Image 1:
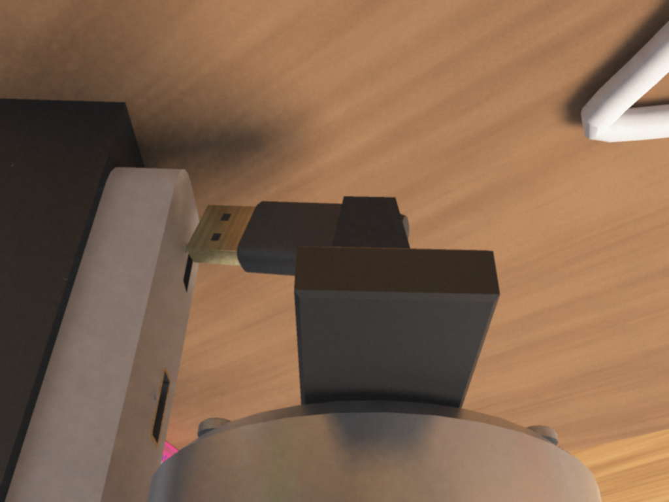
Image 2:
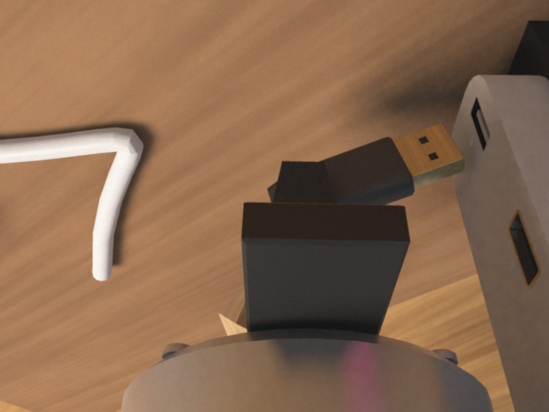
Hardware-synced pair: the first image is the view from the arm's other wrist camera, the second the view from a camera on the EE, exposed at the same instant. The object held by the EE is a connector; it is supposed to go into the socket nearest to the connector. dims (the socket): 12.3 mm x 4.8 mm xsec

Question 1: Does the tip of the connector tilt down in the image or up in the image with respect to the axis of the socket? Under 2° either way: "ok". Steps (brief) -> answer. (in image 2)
Tip at (453, 146)
20 mm back along its center line: (368, 176)
If it were straight, that would be at (363, 145)
The difference has a component of 31.5 px down in the image
At about 4.48 px/mm, that's 31.5 / 4.48 = 7.0 mm
Its back end leans asin(7.0 / 20) = 20° that way, so its tip points up in the image
=> up
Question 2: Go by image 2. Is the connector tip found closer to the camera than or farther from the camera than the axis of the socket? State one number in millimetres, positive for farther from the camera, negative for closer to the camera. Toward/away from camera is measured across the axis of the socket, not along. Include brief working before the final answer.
Image 2: tip at (453, 146), socket at (479, 123)
Image 1: tip at (200, 233), socket at (189, 263)
Let g be the gap along the axis, d the offset away from image 2's camera, and s the offset downward in image 2
s ≈ 4.9 mm
In image 2 it looks 5.3 mm out along the axis: 0.94 g + 0.34 d - 0.01 s = 5.3
In image 1 it looks -6.2 mm across the axis (down is positive): -0.99 d + 0.11 s = -6.2
Solving: g = 3.2 mm, d = 6.8 mm
=> 6.8
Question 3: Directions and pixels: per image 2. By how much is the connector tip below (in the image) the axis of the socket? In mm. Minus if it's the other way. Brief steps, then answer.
Tip at (453, 146), socket at (479, 123)
Gap along the axis ≈ 3.3 mm
Pushed straight in, it lands at (467, 146)
Its miss has a component of 23.0 px down in the image
Scale that way ≈ 4.66 px/mm
Offset = 23.0 / 4.66 = 4.9 mm
=> 4.9
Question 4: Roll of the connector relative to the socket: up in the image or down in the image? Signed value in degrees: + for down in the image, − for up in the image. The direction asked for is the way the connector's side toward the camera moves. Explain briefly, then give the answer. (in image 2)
Across its tip, its midline runs from (441, 128) to (465, 164)
Matched to the socket, that would run from (441, 129) to (465, 164)
So it's rolled about 2° down in the image
=> 2
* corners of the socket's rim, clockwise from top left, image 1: (192, 233), (195, 246), (186, 293), (182, 280)
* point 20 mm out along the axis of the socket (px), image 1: (284, 266)
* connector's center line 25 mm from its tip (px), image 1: (313, 239)
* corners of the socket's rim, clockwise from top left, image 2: (476, 95), (490, 134), (483, 152), (470, 113)
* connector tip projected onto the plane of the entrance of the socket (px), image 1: (184, 232)
